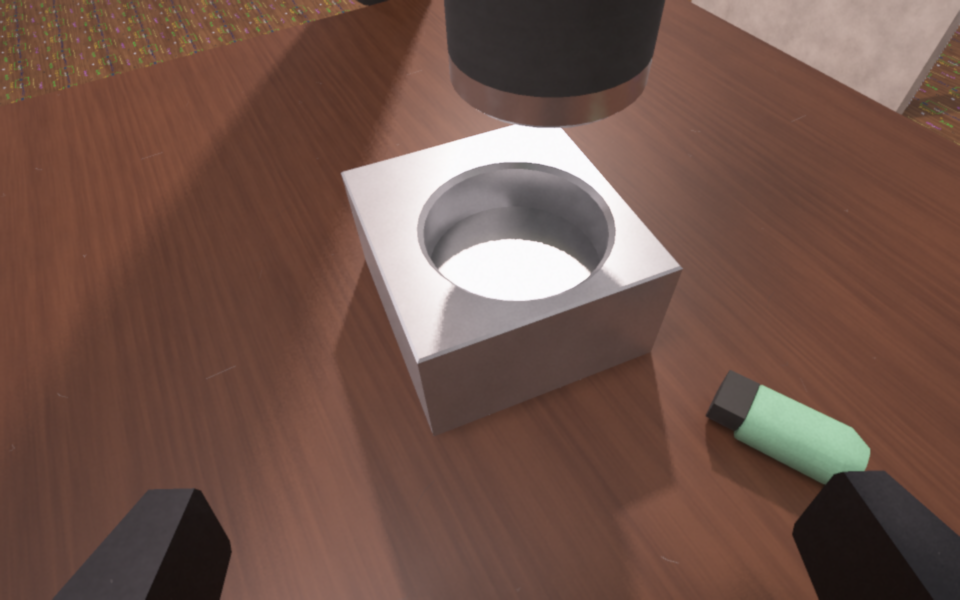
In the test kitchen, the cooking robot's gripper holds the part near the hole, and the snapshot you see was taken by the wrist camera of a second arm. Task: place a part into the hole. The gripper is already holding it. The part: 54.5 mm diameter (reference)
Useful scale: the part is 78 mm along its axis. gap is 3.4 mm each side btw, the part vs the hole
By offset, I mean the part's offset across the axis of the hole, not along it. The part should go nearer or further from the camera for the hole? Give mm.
Nearer, 13.2 mm.
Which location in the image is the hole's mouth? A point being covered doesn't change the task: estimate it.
(515, 223)
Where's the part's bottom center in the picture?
(547, 75)
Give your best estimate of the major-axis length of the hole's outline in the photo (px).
186 px
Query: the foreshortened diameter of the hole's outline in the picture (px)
130 px
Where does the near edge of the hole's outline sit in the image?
(510, 295)
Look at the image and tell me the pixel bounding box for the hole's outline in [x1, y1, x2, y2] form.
[423, 164, 609, 295]
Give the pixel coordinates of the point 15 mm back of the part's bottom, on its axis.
(550, 21)
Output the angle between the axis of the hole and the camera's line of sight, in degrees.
46.2°
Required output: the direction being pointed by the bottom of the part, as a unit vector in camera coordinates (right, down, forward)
[0.03, 0.62, 0.78]
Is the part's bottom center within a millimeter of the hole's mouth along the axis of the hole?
No
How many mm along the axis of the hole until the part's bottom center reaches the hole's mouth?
44.7 mm
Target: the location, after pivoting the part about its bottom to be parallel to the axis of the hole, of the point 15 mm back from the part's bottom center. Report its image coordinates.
(550, 21)
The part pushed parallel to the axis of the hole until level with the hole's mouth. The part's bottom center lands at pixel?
(538, 197)
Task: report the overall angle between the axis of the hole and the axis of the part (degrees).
0.0°
